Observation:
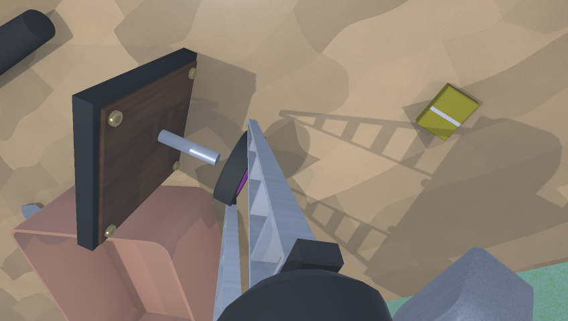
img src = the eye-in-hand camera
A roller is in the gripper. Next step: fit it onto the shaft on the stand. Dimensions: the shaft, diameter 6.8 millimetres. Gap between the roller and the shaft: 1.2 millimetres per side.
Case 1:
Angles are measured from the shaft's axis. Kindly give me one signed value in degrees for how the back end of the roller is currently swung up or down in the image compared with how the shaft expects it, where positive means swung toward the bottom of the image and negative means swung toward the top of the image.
+3.5°
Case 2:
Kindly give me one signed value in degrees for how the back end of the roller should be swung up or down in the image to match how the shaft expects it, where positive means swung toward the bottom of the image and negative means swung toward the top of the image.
-3.5°
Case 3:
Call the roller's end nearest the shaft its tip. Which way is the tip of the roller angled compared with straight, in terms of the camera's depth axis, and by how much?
Toward the camera, 3.0°
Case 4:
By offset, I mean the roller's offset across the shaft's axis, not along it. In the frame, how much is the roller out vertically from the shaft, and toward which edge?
1 mm, toward the top edge
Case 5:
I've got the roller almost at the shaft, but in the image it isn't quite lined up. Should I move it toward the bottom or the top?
bottom
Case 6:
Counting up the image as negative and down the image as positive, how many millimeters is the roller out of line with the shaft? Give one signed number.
-1 mm
